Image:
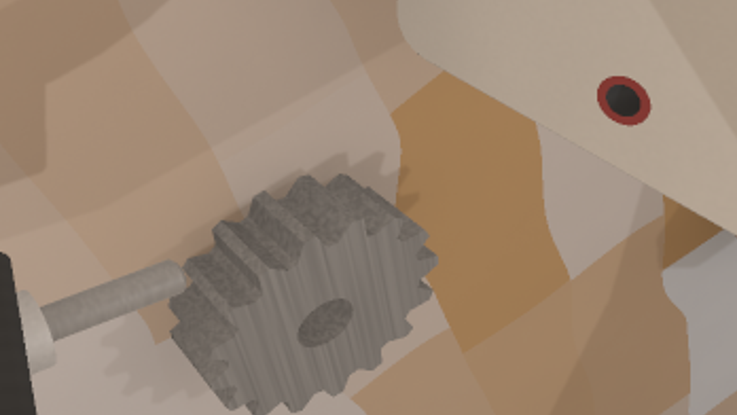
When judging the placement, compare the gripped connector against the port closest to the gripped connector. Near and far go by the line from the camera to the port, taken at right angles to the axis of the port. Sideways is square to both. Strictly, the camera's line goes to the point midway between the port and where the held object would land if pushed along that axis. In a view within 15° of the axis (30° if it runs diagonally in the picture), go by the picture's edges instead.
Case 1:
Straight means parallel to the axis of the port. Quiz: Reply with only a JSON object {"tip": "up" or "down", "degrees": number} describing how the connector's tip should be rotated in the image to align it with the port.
{"tip": "down", "degrees": 2}
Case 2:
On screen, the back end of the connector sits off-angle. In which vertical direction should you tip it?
Up
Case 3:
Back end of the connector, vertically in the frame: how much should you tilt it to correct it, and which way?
2°, up
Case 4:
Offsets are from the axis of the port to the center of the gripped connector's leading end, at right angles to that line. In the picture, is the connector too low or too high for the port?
It's too low in the picture.
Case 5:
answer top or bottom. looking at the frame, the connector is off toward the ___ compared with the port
bottom
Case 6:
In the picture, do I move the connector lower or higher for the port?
Move it higher in the picture.
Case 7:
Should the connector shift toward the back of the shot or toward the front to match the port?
Toward the back
